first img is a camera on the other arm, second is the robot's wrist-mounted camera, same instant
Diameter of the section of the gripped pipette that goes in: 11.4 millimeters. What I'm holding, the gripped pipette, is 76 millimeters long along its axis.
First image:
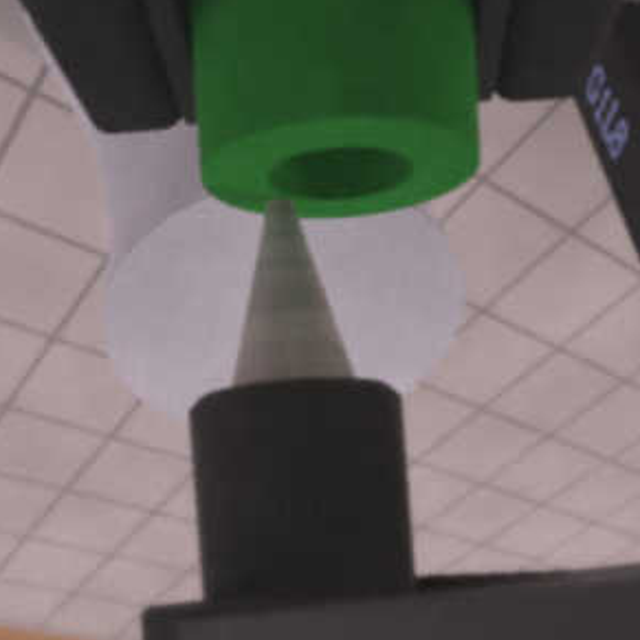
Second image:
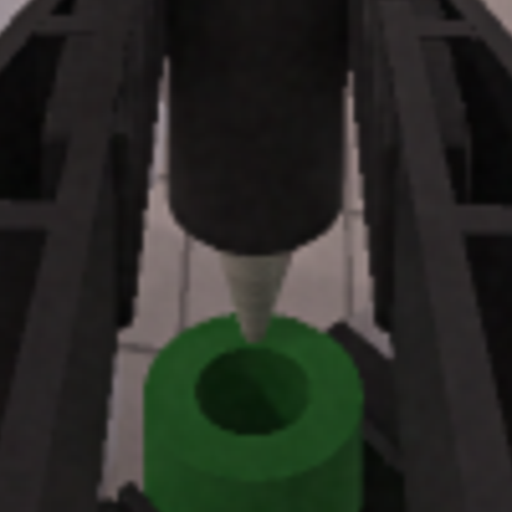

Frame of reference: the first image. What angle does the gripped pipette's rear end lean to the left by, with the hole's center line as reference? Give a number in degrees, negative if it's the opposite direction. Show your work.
Tip at (279, 203)
30 mm back along its center line: (306, 550)
If it were straight, that would be at (300, 550)
The difference has a component of 6.3 px to the right
At about 11.53 px/mm, that's 6.3 / 11.53 = 0.5 mm
Its rear end leans asin(0.5 / 30) = 1° that way, so its tip points to the left
=> -1

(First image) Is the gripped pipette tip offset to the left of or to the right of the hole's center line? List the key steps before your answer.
Tip at (279, 203), hole at (340, 175)
Gap along the axis ≈ 0.2 mm
Pushed straight in, it lands at (279, 201)
Its miss has a component of 61.9 px to the left
Scale that way ≈ 11.99 px/mm
Offset = 61.9 / 11.99 = 5.2 mm
=> Left

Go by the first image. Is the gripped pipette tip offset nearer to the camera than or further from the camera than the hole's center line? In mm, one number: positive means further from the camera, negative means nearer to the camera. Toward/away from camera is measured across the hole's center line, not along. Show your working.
The first image: tip at (279, 203), hole at (340, 175)
The second image: tip at (254, 335), hole at (252, 389)
Let g be the gap along the axis, d the offset away from the first image's camera, and s the offset to the right in the first image
s ≈ -5.2 mm
In the first image it looks 1.9 mm out along the axis: 0.94 g + 0.33 d + 0.01 s = 1.9
In the second image it looks 0.1 mm across the axis (right is positive): -0.68 d - 0.73 s = 0.1
Solving: g = 0.2 mm, d = 5.4 mm
=> 5.4

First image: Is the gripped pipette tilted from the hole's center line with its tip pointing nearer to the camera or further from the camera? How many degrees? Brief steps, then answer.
If it were straight, the gripped pipette would be seen about 72° from end-on
It's seen about 71° from end-on
Its rear end leans 72 - 71 = 1° nearer to the camera, so its tip points further from the camera
=> Further, 1 degree

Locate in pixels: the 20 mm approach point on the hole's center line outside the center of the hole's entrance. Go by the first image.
(354, 423)

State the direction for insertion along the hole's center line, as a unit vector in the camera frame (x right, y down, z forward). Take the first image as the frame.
[-0.06, -1.00, -0.03]

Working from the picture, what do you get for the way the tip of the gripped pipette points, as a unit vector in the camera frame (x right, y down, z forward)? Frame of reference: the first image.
[-0.08, -1.00, -0.01]

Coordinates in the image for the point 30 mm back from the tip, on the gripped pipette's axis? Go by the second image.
(256, 88)

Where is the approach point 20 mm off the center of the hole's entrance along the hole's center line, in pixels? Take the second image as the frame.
(254, 218)

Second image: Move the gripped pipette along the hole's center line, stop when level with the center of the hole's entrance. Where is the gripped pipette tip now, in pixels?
(254, 336)

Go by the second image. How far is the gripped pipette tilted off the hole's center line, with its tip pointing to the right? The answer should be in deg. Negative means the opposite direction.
0

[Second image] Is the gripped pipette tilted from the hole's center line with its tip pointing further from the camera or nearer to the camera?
Further

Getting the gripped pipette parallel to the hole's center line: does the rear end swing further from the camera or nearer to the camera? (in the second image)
Further
